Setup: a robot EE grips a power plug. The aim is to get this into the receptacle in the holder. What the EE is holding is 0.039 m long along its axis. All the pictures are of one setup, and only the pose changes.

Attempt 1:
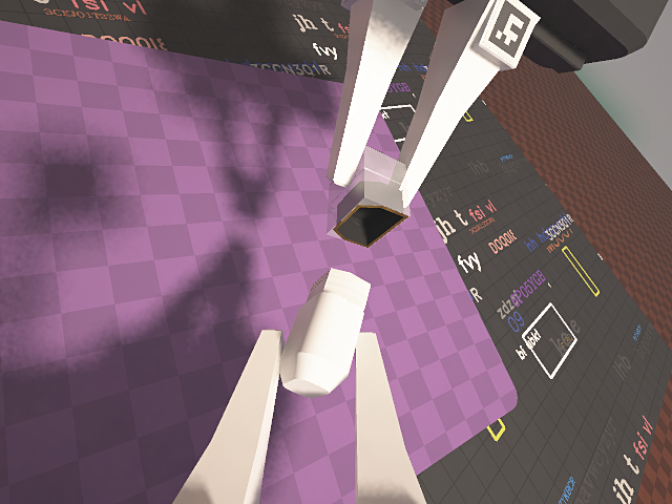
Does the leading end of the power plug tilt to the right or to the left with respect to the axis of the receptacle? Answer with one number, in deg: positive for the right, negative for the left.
13

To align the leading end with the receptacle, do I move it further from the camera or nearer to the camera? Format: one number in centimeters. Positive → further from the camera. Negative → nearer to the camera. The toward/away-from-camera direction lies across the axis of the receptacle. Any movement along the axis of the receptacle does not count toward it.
-1.54

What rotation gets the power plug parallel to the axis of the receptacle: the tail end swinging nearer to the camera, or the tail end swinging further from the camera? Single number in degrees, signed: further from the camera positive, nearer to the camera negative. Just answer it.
9
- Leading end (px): [338, 285]
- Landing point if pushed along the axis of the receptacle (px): [339, 248]

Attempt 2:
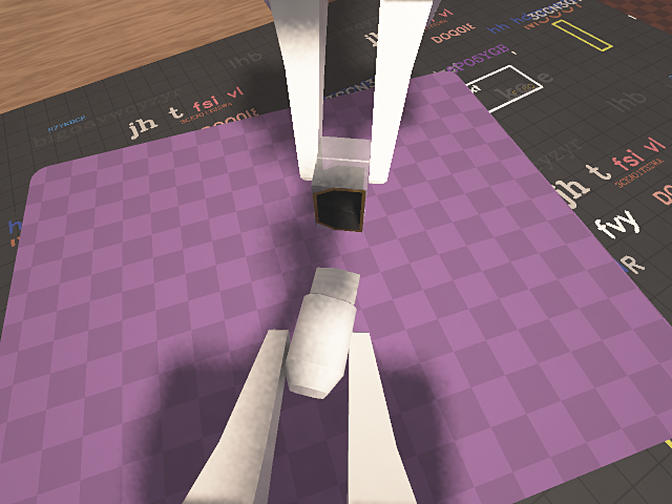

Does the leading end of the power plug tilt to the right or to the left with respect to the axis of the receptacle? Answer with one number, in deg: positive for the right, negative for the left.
5

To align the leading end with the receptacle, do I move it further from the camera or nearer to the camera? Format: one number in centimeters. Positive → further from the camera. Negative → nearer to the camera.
-1.37

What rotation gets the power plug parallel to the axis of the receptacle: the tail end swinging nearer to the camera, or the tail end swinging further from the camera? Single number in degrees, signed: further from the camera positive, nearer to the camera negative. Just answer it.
0
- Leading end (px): [334, 281]
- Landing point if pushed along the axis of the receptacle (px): [341, 232]

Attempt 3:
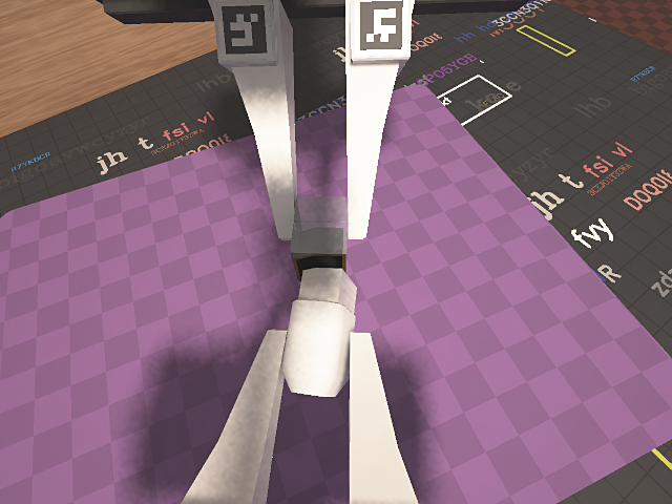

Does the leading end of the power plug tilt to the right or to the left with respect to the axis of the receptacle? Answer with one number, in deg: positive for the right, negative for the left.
5

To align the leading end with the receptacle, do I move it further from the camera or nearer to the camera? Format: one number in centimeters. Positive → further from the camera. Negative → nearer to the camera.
-0.06

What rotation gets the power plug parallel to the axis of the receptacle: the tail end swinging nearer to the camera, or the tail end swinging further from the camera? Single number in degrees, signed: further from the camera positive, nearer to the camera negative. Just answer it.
-10
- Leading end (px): [330, 277]
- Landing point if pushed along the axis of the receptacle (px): [330, 272]

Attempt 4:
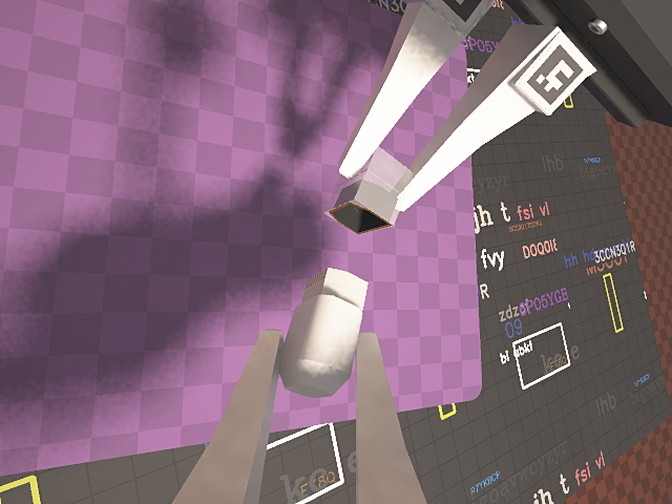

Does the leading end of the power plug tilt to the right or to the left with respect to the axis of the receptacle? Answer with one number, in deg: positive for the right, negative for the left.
-8

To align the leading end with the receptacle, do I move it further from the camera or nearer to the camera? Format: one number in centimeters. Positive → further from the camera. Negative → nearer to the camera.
0.06

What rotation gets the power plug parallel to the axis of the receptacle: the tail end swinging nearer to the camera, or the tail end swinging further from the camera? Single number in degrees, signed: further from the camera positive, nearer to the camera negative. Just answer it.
15
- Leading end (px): [334, 282]
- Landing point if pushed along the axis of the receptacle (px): [360, 220]

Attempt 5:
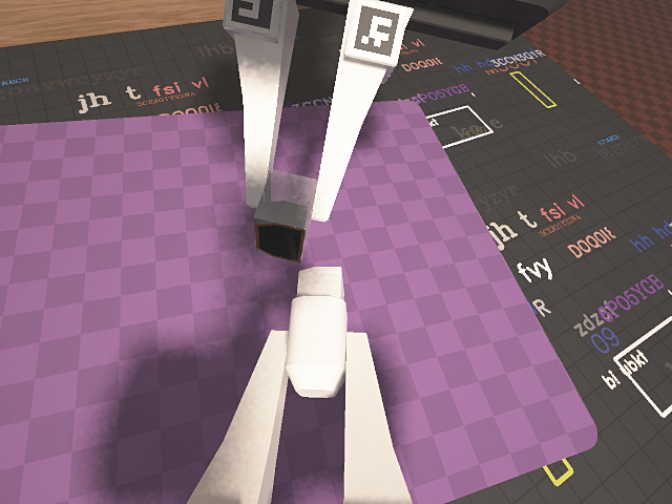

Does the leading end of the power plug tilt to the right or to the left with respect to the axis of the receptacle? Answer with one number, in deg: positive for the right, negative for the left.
-8
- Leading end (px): [322, 279]
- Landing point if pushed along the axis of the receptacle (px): [328, 252]

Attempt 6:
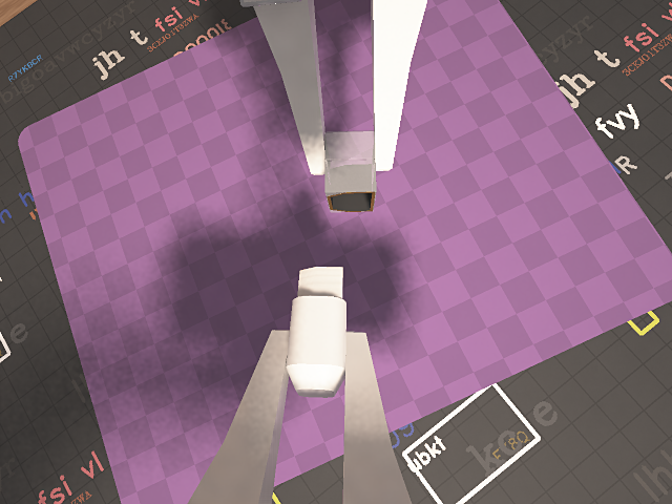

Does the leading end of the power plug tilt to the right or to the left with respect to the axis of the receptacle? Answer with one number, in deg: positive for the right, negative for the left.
2

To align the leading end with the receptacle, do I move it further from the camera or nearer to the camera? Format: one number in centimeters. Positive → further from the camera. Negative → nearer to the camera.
0.66

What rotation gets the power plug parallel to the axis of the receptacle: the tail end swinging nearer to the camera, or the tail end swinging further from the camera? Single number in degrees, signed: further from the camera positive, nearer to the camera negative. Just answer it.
20
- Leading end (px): [322, 279]
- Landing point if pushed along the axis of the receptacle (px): [322, 197]

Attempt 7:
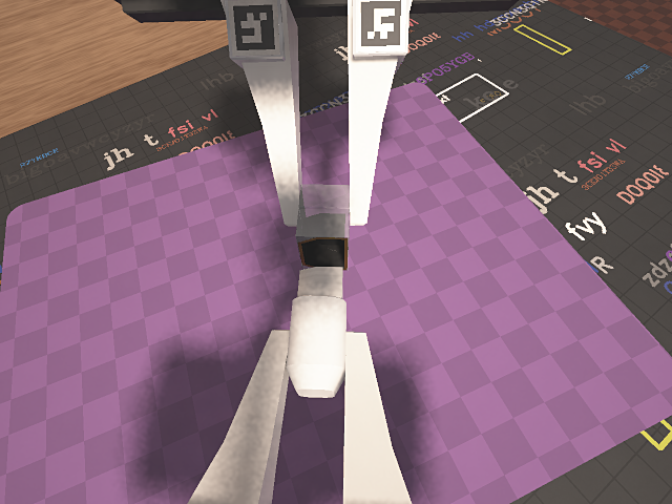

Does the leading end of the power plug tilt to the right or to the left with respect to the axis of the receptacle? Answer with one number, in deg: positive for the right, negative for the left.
0

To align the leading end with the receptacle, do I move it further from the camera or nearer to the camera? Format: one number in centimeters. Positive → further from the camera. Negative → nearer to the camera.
0.00

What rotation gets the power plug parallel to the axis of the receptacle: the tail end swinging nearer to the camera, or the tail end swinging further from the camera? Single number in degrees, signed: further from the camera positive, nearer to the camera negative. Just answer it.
0
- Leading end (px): [322, 279]
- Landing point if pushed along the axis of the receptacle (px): [323, 254]

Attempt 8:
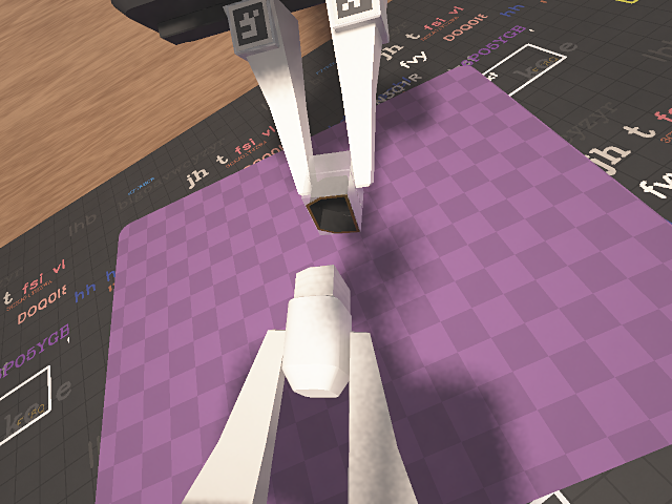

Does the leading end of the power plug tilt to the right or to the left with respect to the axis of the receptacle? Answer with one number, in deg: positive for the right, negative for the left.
-4

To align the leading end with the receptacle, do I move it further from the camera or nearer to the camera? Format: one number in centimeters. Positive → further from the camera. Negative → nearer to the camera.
0.17

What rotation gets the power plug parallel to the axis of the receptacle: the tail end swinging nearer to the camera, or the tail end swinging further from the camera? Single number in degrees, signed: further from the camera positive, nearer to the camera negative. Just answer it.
-1
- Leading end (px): [323, 280]
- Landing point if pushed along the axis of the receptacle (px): [331, 213]
